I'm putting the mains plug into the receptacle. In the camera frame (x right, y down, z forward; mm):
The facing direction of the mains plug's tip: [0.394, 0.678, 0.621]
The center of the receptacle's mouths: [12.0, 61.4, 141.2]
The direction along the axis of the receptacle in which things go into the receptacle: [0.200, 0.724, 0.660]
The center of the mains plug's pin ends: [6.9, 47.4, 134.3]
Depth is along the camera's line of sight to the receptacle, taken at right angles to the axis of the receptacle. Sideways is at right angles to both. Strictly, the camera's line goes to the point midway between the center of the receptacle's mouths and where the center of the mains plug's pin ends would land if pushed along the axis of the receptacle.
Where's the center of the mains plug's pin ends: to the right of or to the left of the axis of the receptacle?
left
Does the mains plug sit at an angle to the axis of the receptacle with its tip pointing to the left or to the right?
right
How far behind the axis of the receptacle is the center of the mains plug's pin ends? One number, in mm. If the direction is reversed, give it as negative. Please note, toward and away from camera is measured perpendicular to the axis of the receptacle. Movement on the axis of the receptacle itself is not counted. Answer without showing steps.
4.7
